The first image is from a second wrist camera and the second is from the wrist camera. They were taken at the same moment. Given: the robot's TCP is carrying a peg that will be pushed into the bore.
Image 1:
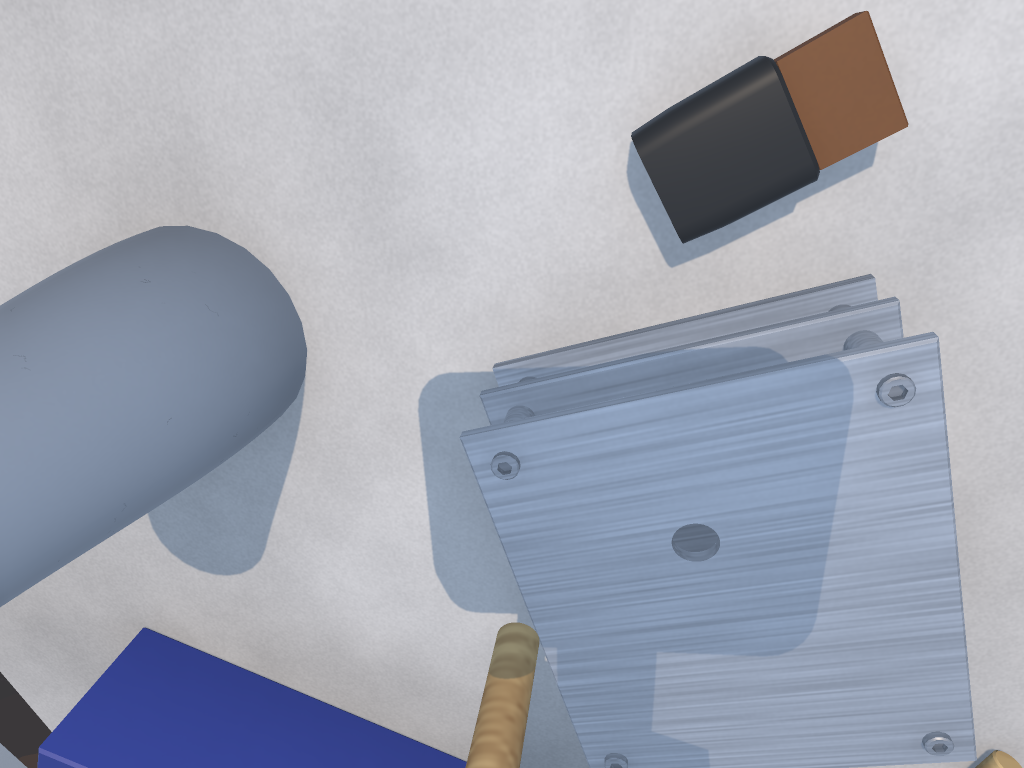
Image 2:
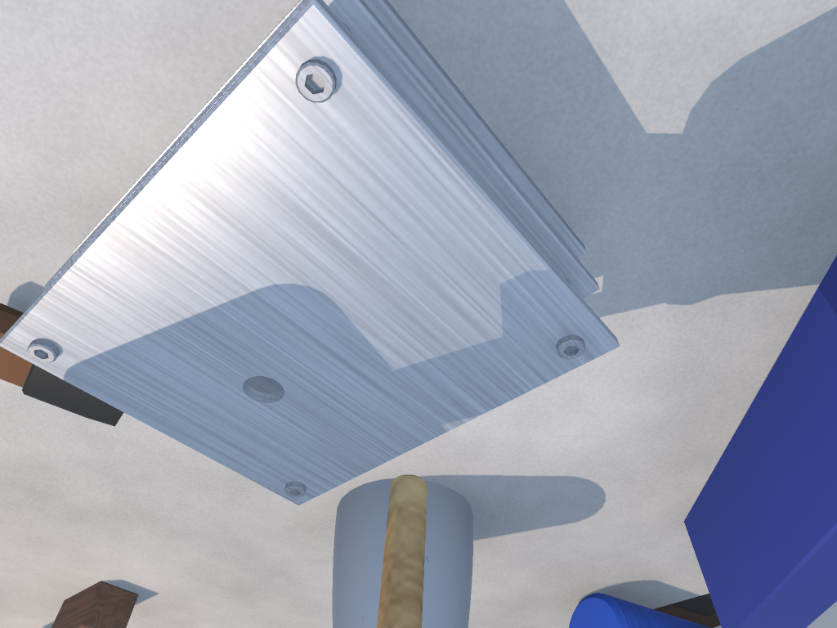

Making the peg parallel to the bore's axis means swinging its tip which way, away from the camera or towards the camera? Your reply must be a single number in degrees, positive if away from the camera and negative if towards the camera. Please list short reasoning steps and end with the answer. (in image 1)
If it were straight, the peg would be seen about 46° from end-on
It's seen about 45° from end-on
Its back end leans 46 - 45 = 1° towards the camera, so its tip points away from the camera
Answer: -1
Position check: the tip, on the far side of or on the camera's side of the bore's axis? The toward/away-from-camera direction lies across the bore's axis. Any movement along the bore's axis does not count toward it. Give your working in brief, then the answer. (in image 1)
Image 1: tip at (518, 637), bore at (695, 542)
Image 2: tip at (409, 483), bore at (263, 389)
Let g be the gap along the axis, d the offset away from image 1's camera, and s the offset to the right in image 1
s ≈ -25.1 mm
In image 1 it looks 12.5 mm out along the axis: 0.62 g + 0.77 d + 0.15 s = 12.5
In image 2 it looks 9.7 mm out along the axis: 0.78 g - 0.43 d - 0.45 s = 9.7
Solving: g = 6.6 mm, d = 15.8 mm
Answer: Far side
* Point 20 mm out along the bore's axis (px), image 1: (707, 648)
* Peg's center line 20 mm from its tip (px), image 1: (495, 753)
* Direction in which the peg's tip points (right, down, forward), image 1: [0.15, -0.40, 0.90]
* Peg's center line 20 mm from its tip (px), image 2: (401, 601)
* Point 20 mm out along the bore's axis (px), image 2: (231, 499)
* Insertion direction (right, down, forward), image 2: [0.02, -0.66, 0.75]
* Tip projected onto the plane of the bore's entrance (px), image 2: (410, 451)
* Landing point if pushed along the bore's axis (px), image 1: (525, 605)
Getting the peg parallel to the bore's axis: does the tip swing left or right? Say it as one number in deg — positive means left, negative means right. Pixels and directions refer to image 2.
2
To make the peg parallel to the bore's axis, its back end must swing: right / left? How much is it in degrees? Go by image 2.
Right, 2 deg
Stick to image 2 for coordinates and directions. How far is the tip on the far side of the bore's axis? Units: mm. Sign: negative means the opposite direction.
12.1
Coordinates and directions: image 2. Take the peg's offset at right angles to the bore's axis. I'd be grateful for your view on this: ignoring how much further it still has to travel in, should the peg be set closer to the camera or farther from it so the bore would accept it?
closer
